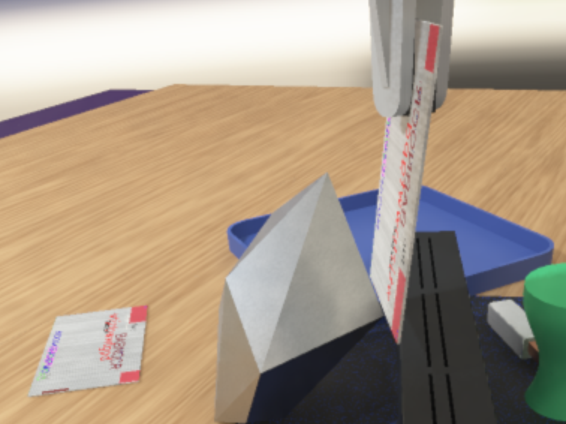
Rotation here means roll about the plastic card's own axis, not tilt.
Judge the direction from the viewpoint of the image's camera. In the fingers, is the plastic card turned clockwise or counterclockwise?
clockwise

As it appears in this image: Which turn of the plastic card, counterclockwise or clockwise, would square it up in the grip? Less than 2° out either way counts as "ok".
counterclockwise

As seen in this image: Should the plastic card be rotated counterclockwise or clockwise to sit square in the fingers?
counterclockwise
